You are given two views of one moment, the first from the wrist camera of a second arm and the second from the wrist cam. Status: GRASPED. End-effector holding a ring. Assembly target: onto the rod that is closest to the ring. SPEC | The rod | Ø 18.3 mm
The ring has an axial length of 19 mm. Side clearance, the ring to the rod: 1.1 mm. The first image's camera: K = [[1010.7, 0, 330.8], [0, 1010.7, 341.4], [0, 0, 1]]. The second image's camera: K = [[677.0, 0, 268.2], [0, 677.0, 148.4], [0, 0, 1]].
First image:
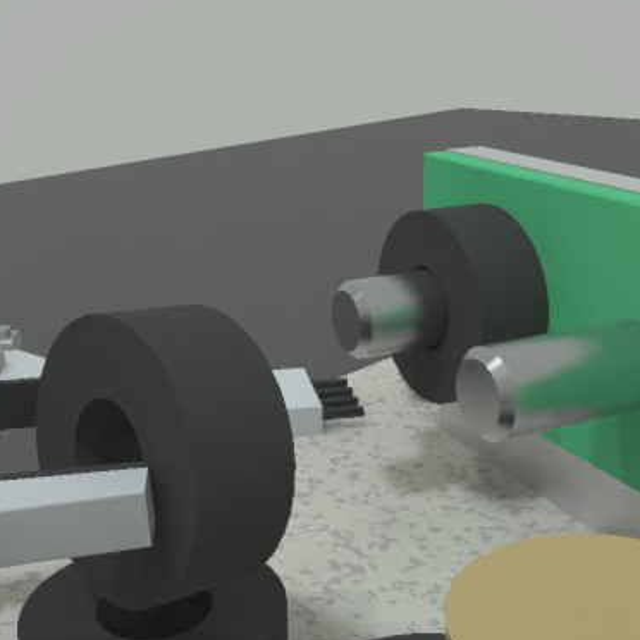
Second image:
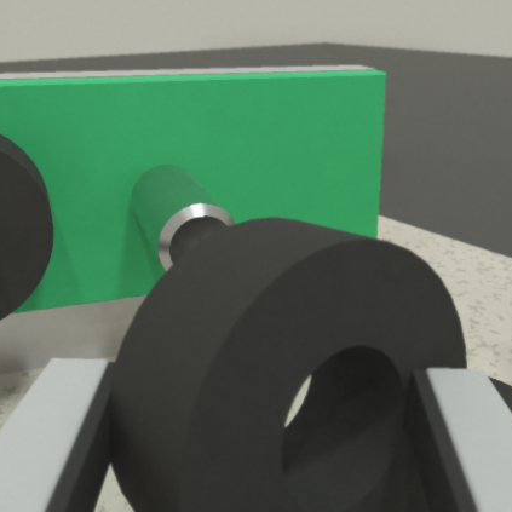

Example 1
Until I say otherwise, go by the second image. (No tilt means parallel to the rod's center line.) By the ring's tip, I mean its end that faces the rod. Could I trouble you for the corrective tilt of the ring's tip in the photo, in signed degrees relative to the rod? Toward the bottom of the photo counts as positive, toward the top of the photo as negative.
-7°
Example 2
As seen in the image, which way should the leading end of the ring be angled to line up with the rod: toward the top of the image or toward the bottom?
top
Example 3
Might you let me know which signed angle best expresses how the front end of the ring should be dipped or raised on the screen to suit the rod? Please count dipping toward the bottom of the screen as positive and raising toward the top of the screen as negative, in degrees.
-7°
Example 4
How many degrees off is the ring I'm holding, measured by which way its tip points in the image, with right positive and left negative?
-17°
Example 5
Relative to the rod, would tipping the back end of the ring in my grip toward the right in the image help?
No
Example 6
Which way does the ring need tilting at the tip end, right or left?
Right
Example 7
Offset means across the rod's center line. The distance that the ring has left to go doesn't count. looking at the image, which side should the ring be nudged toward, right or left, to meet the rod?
right
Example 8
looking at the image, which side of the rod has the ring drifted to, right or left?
left
